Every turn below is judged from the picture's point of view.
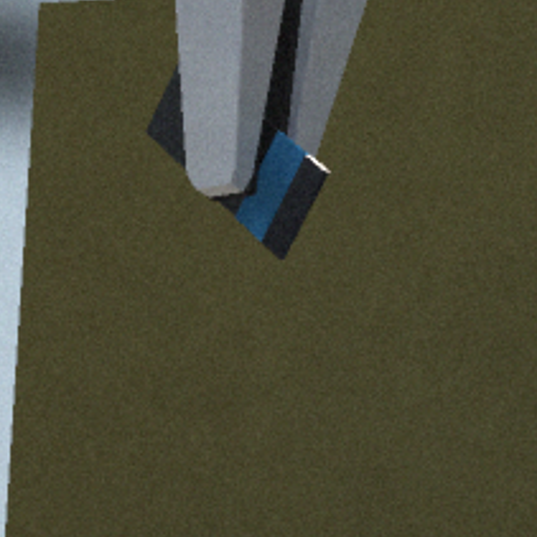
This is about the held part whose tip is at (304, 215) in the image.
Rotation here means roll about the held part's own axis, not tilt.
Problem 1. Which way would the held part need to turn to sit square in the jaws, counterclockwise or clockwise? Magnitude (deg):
clockwise, 16°
